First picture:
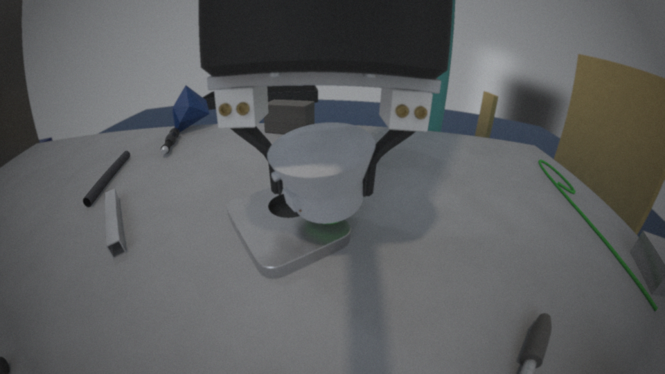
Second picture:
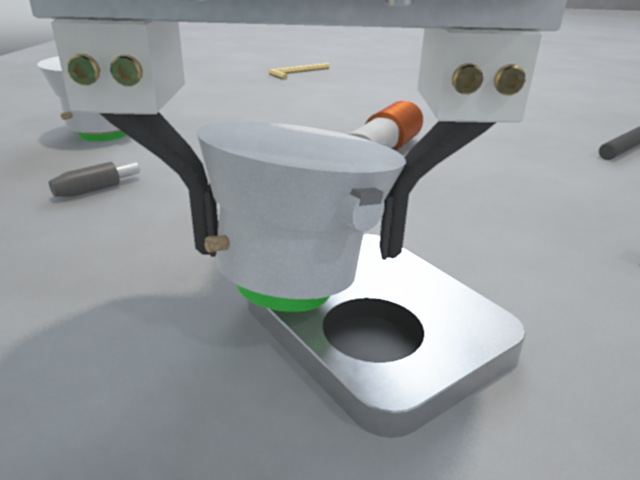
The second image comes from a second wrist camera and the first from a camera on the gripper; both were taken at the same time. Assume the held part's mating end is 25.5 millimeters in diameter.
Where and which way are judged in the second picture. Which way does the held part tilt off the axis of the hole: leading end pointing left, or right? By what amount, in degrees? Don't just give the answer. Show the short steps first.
Leading end at [283, 288]
30 mm back along its center line: [298, 177]
If it were straight, that would be at [282, 182]
The difference has a component of 14.5 px right
At about 4.2 px/mm, that's 14.5 / 4.2 = 3.5 mm
Its rear end leans asin(3.5 / 30) = 7° that way, so its leading end points left
Final answer: left, 7°
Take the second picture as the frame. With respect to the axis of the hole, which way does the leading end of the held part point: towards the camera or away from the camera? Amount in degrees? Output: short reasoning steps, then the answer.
Leading end at [283, 288]
30 mm back along its center line: [298, 177]
If it were straight, that would be at [282, 182]
The difference has a component of 7.0 px away from the camera
At about 1.67 px/mm, that's 7.0 / 1.67 = 4.2 mm
Its rear end leans asin(4.2 / 30) = 8° that way, so its leading end points towards the camera
Final answer: towards, 8°
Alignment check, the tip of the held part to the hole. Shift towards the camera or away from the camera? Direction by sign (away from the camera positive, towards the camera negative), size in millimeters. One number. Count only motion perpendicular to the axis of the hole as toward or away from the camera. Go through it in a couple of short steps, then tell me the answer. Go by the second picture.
The second picture: leading end at [283, 288], hole at [373, 327]
The first picture: leading end at [329, 207], hole at [289, 204]
Let g be the gap along the axis, d the offset away from the second picture's camera, and s the offset to the right in the second picture
s ≈ -23.4 mm
In the second picture it looks 7.5 mm out along the axis: 0.78 g + 0.62 d + 0.07 s = 7.5
In the first picture it looks -3.5 mm out along the axis: 0.83 g - 0.55 d + 0.12 s = -3.5
Solving: g = 4.9 mm, d = 8.6 mm
Final answer: -8.6
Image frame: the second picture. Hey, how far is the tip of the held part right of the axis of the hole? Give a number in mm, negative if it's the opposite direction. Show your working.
Leading end at [283, 288], hole at [373, 327]
Gap along the axis ≈ 5.0 mm
Pushed straight in, it lands at [283, 303]
Its miss has a component of 90.2 px left
Scale that way ≈ 3.85 px/mm
Offset = 90.2 / 3.85 = 23.4 mm
Final answer: -23.4
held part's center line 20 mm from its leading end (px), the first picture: [325, 177]
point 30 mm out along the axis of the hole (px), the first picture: [286, 157]
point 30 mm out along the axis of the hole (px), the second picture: [383, 221]
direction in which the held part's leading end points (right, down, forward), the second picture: [-0.14, 0.92, 0.36]
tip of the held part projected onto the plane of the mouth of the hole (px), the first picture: [329, 215]
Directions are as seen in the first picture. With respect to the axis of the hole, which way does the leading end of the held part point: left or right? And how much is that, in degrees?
right, 8°
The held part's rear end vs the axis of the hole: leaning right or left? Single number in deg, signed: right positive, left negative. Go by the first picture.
-8
